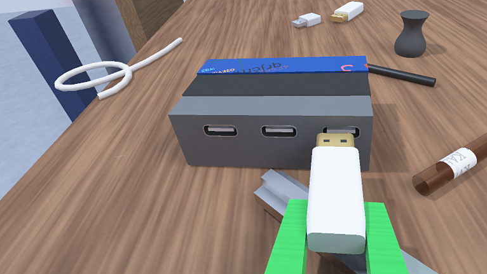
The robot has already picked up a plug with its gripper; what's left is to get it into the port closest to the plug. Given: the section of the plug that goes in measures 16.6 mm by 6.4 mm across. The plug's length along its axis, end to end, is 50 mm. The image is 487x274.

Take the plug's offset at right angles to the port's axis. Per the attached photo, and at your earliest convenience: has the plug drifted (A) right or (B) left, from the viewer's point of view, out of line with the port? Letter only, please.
B
